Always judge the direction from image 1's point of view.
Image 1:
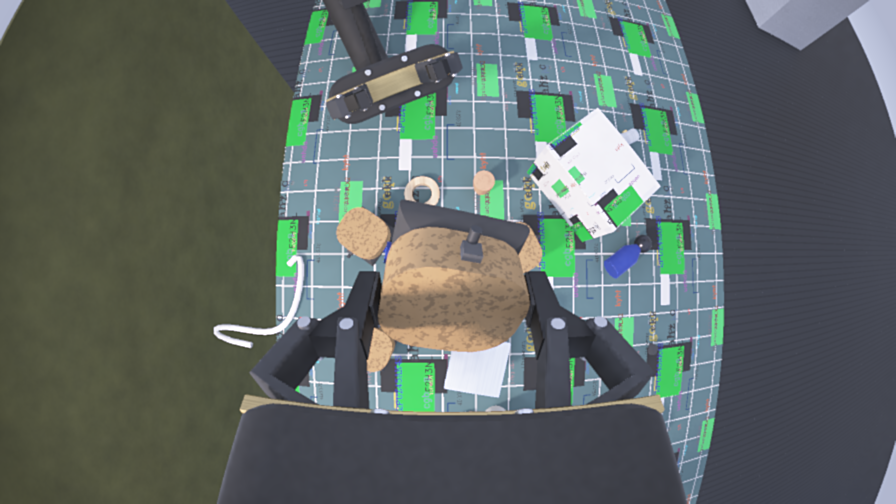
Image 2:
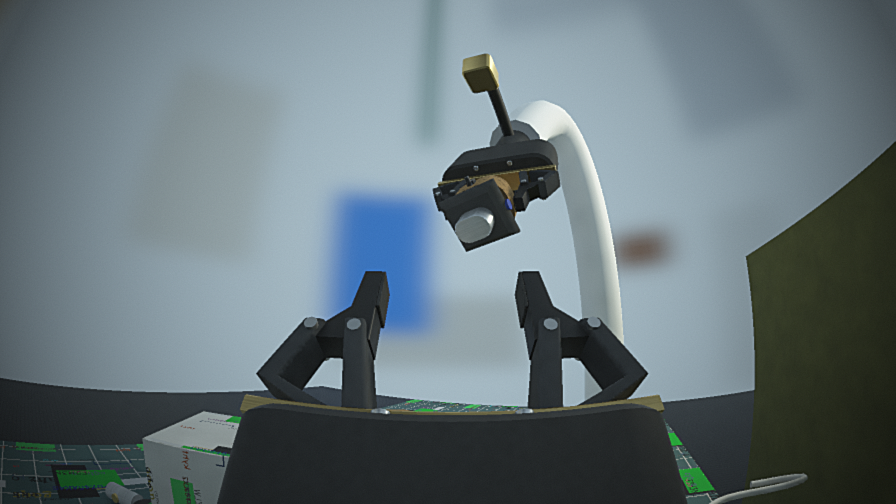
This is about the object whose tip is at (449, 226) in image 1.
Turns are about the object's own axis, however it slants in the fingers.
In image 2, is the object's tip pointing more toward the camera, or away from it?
toward

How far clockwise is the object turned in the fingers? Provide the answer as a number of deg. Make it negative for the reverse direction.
15
